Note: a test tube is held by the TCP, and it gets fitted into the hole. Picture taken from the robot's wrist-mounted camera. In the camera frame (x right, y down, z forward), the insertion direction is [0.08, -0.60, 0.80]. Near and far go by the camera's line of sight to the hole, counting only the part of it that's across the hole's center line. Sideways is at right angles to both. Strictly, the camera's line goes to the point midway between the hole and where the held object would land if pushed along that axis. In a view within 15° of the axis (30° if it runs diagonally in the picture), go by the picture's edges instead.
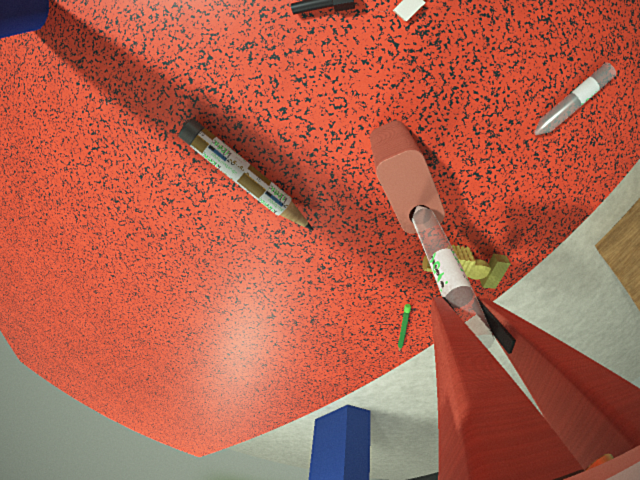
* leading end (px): (418, 208)

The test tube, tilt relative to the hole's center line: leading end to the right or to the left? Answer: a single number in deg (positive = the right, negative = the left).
-4

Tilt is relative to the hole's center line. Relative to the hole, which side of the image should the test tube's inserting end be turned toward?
Right
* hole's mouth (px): (420, 215)

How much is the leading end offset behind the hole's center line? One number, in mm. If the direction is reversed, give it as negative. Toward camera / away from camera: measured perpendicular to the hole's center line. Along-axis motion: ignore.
-5.4

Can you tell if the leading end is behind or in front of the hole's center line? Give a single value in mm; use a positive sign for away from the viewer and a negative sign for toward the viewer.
-5.4
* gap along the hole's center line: 0.3 mm
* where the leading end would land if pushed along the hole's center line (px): (418, 207)
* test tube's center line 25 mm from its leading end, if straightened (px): (426, 232)

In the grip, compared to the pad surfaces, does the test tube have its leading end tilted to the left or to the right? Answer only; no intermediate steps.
left
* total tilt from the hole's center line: 4 degrees
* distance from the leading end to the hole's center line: 5.4 mm
